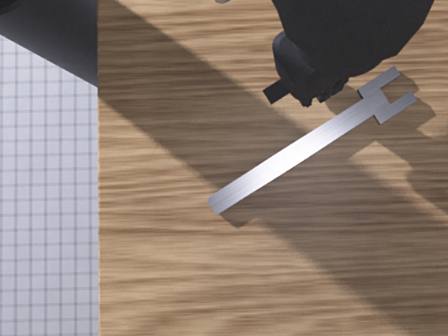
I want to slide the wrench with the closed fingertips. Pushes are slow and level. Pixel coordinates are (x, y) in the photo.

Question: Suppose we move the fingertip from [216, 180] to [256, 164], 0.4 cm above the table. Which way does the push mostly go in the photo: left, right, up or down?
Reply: right

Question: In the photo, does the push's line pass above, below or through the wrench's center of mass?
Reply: Through it

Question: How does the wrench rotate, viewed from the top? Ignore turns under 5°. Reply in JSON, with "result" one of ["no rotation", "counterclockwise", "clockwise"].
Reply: {"result": "no rotation"}
